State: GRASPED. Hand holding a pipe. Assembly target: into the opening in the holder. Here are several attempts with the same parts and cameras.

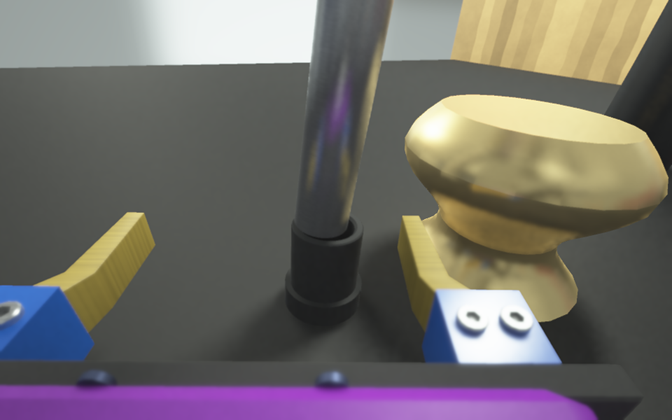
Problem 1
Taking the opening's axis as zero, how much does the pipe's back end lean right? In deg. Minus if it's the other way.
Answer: +4

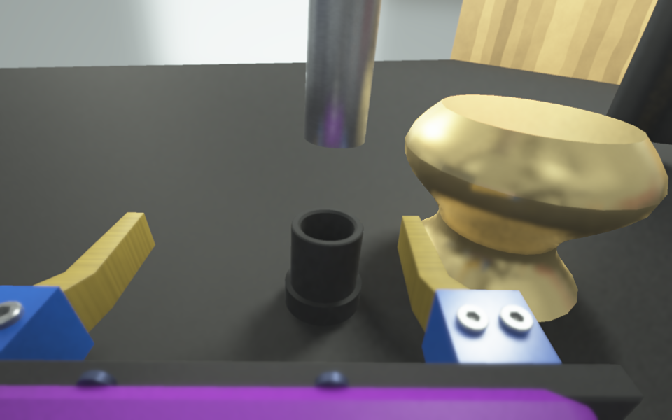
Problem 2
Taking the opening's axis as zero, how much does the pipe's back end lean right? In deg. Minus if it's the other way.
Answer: 0

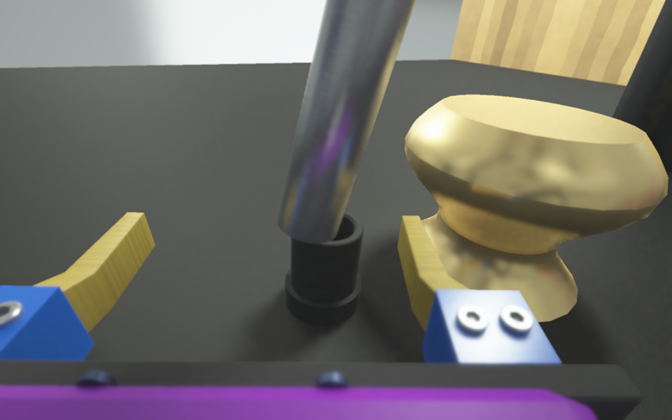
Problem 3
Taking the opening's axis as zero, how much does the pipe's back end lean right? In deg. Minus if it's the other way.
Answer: +11

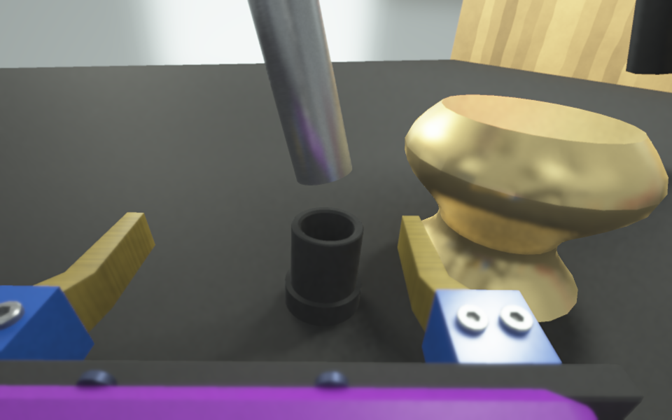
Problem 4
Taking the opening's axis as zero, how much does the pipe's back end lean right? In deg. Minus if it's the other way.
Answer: -16

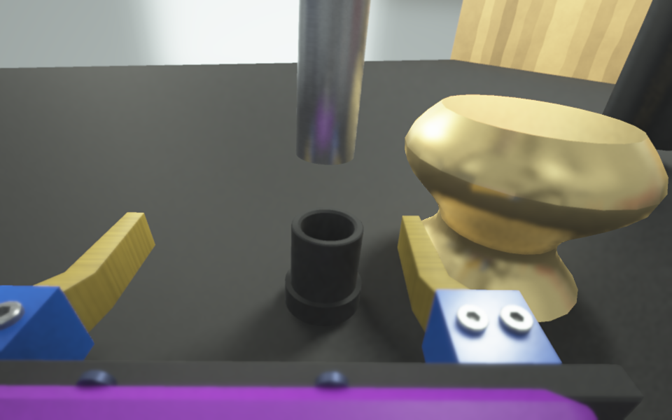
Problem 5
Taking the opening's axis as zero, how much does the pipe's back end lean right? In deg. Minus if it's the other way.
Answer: 0

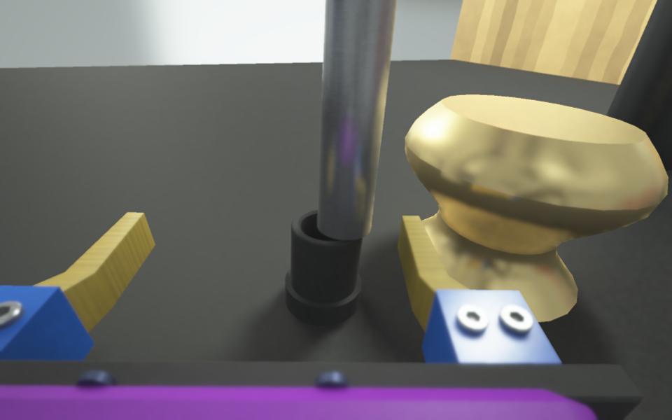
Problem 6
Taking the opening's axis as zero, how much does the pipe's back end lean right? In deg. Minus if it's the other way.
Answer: -1

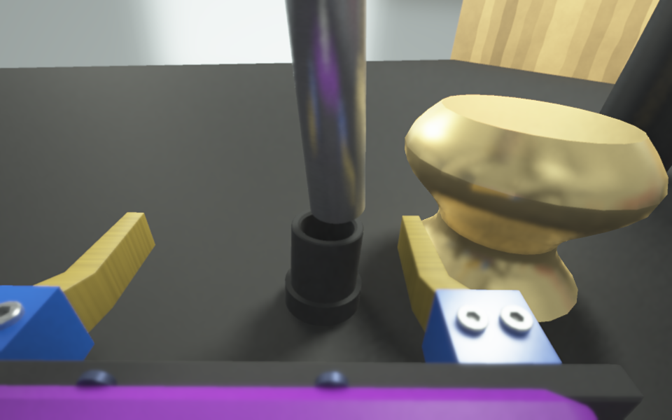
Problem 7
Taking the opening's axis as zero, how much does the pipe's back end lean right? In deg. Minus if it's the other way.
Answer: -7

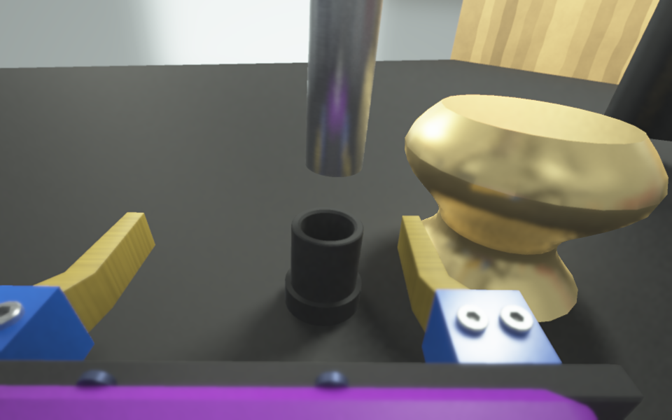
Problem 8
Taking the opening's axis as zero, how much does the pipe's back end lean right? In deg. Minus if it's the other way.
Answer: 0
